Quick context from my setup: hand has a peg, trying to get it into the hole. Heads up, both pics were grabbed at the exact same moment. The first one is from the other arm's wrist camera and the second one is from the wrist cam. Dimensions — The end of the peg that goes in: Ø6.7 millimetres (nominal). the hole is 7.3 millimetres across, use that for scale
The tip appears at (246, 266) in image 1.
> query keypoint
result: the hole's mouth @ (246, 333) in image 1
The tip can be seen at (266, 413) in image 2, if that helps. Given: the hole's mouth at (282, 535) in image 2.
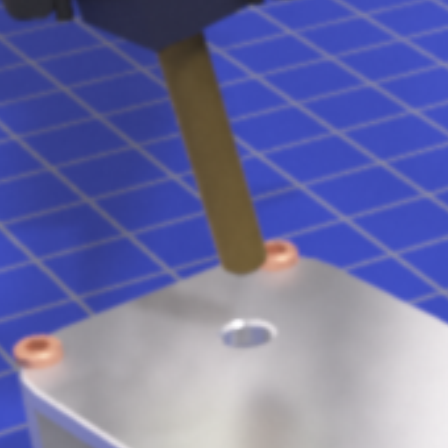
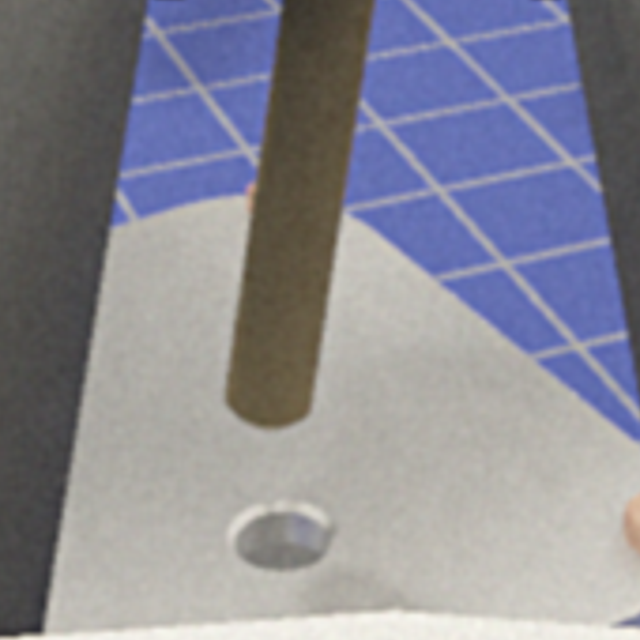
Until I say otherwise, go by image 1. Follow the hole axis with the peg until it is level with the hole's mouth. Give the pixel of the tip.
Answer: (254, 333)
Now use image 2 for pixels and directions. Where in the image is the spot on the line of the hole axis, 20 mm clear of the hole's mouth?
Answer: (280, 304)
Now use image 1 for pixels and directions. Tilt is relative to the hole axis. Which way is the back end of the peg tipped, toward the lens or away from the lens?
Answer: Toward the lens
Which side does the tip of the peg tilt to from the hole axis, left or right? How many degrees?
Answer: Right, 8.1°
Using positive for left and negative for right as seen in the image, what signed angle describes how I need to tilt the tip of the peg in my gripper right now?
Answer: 8.1°
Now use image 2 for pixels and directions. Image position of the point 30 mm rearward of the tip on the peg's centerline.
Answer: (322, 40)
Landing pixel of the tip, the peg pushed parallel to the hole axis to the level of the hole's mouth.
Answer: (267, 534)
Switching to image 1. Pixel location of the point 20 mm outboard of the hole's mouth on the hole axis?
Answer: (230, 205)
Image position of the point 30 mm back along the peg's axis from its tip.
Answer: (188, 71)
